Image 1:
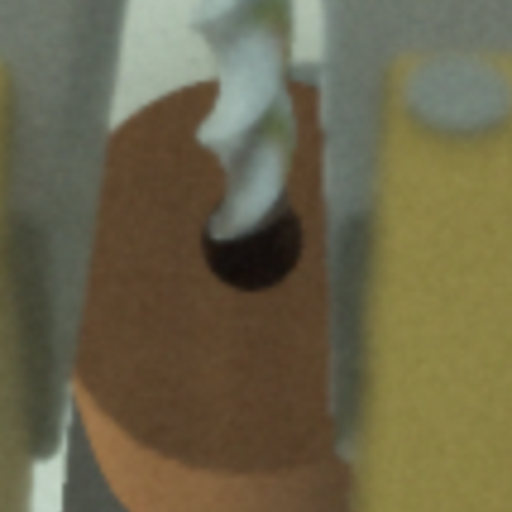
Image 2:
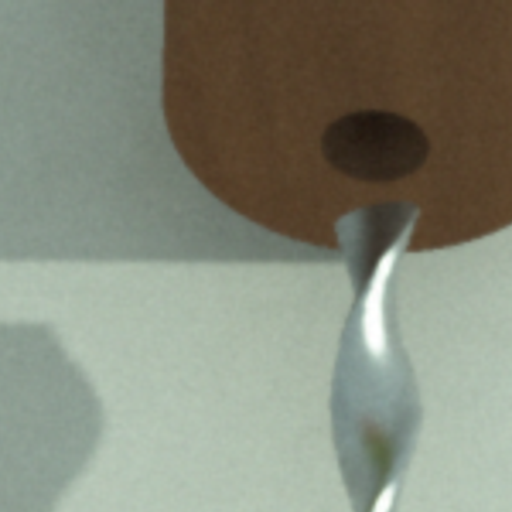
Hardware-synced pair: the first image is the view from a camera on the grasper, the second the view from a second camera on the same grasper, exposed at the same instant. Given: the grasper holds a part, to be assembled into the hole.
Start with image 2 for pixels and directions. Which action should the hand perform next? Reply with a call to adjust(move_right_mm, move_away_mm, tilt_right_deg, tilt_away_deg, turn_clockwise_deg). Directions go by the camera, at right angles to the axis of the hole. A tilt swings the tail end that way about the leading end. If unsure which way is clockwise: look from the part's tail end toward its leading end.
adjust(-0.2, 0.0, 0, 0, 0)
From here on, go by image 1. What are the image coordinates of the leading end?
(249, 213)
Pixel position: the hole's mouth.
(252, 239)
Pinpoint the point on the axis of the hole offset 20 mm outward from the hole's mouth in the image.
(249, 164)
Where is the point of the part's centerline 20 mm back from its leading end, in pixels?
(245, 133)
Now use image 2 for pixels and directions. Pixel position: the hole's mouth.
(374, 148)
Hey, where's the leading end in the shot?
(376, 217)
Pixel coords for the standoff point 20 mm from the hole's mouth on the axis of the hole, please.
(374, 341)
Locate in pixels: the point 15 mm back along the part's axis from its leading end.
(376, 363)
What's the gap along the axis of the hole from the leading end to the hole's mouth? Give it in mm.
7 mm
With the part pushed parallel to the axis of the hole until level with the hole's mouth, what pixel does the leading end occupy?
(376, 148)
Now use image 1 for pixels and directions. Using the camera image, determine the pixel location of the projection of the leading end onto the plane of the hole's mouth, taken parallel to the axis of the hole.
(250, 238)
